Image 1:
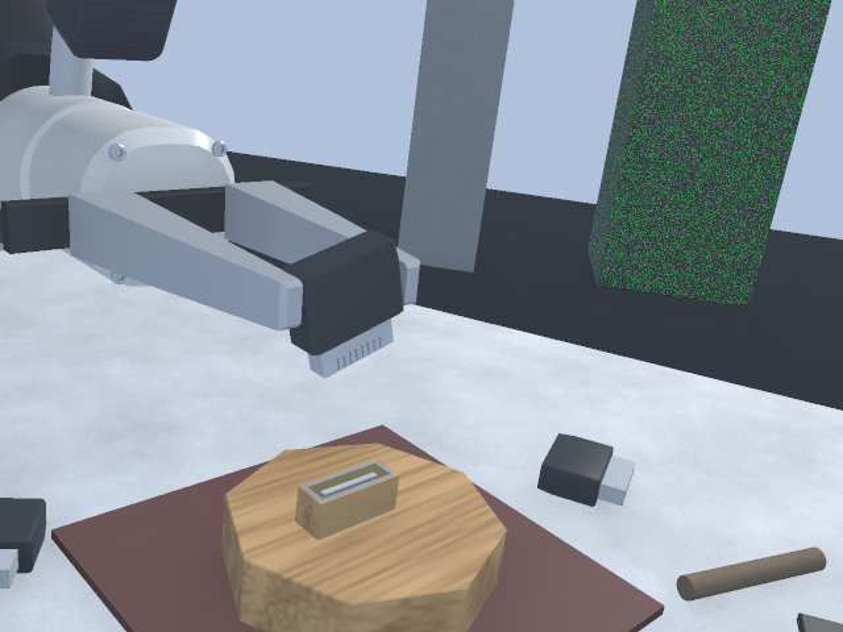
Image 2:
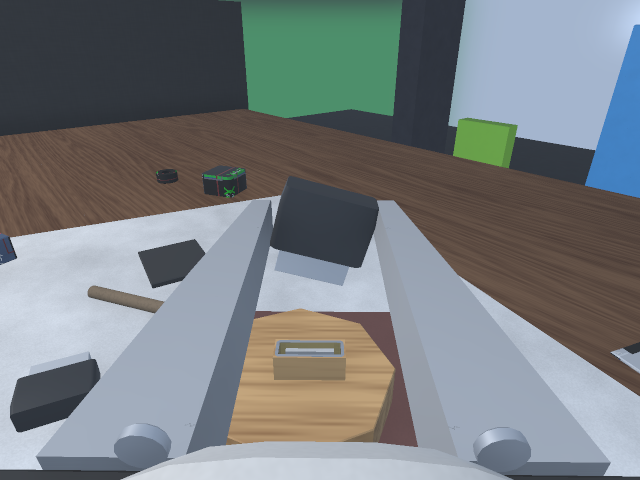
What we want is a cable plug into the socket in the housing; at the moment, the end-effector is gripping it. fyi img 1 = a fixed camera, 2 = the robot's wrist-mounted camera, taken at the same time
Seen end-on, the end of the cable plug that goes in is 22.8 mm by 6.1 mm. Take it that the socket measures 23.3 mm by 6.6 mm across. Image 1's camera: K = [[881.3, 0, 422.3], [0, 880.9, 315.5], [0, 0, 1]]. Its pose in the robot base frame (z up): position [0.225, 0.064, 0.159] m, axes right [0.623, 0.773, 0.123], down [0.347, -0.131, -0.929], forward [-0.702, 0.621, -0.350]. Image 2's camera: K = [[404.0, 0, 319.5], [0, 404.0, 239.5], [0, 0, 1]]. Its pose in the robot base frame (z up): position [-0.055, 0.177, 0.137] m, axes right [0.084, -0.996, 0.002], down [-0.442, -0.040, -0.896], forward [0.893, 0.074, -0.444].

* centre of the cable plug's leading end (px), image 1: (352, 356)
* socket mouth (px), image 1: (349, 480)
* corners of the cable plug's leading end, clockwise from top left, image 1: (310, 370), (378, 334), (393, 342), (324, 379)
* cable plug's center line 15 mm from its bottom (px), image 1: (346, 305)
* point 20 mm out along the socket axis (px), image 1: (357, 414)
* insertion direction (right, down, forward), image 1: [-0.12, 0.93, 0.35]
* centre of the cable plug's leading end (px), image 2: (308, 273)
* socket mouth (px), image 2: (309, 348)
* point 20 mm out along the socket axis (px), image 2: (309, 304)
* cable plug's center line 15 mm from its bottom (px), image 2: (320, 234)
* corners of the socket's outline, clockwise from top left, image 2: (279, 342), (340, 342), (341, 354), (278, 354)
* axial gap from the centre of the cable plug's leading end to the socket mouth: 35.1 mm
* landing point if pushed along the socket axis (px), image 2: (309, 355)
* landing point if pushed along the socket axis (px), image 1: (340, 473)

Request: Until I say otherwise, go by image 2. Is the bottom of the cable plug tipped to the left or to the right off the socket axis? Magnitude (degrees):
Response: 15° left

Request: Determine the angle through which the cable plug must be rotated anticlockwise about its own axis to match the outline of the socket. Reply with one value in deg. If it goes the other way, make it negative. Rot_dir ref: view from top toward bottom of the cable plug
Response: 0

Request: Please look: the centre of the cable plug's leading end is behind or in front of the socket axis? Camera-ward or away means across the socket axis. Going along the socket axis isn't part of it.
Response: in front

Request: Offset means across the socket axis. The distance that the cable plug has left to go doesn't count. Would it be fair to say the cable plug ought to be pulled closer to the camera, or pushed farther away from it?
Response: pushed

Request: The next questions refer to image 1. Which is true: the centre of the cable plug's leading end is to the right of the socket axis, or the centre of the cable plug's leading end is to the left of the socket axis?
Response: left

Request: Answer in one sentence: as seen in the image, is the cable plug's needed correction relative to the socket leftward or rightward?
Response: Its needed correction is rightward.

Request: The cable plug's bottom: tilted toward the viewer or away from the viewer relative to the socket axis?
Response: away

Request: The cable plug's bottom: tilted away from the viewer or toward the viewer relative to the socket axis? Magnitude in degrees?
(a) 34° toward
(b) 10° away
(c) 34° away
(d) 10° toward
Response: b
